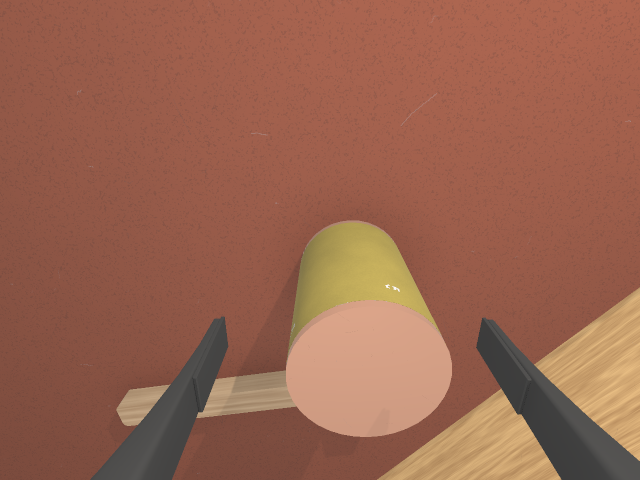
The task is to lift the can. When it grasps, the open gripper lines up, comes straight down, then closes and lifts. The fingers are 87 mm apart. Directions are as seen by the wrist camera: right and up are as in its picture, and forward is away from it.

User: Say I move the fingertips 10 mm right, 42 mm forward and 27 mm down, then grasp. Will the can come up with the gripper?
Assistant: Yes

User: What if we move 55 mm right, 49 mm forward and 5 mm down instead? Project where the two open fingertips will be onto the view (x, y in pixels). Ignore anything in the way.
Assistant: [366, 315] and [546, 316]

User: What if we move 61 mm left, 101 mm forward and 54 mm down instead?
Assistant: [173, 375] and [310, 376]

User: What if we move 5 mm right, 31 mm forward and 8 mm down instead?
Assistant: [258, 330] and [458, 331]

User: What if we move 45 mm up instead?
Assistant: [226, 202] and [478, 202]
